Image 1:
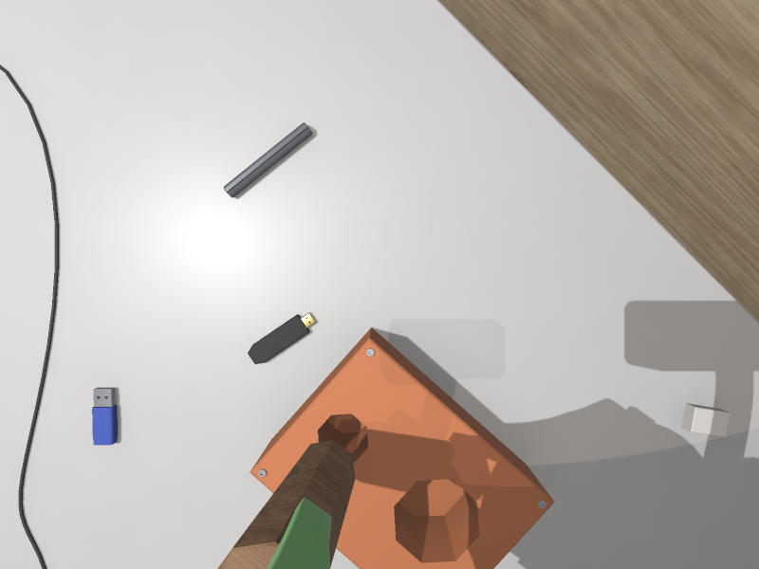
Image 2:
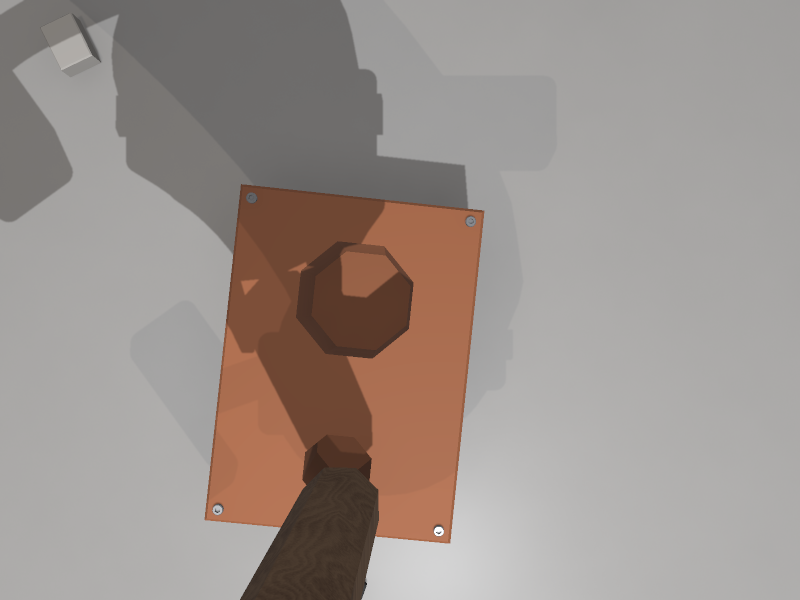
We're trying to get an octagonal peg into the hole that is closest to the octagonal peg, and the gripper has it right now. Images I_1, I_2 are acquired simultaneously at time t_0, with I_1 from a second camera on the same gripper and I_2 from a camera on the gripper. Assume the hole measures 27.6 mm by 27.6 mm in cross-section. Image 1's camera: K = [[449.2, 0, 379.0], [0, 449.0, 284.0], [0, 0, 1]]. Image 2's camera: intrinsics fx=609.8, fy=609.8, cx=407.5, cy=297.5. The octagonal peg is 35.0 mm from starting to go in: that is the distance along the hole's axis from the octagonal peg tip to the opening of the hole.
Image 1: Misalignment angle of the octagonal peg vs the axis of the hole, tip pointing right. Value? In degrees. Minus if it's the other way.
+3.7
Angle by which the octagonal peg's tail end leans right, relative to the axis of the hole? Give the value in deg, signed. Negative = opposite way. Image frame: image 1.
-3.7
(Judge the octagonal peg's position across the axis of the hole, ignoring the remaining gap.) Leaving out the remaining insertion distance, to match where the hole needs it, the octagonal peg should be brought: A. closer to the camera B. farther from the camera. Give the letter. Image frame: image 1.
A
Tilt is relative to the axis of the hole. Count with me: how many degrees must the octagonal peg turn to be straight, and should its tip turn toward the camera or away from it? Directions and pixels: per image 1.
6.3 degrees, toward the camera.
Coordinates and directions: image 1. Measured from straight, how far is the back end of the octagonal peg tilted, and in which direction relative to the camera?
6.3°, toward the camera
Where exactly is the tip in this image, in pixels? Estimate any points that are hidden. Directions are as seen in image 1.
[326, 470]
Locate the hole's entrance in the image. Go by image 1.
[342, 438]
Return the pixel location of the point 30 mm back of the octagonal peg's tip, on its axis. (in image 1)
[315, 492]
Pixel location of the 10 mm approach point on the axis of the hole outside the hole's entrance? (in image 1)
[341, 445]
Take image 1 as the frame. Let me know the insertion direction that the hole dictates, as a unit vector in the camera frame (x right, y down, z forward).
[0.00, -0.03, 1.00]
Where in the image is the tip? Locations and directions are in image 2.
[341, 503]
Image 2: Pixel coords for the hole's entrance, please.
[337, 469]
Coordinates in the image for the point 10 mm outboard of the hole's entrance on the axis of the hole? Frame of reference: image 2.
[334, 476]
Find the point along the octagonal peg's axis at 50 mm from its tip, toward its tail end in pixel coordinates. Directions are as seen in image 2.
[310, 581]
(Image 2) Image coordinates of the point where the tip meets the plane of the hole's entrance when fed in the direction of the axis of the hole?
[348, 476]
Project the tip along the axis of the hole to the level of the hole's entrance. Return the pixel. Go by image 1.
[334, 442]
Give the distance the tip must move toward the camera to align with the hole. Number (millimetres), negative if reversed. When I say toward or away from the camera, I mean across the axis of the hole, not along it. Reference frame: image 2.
+1
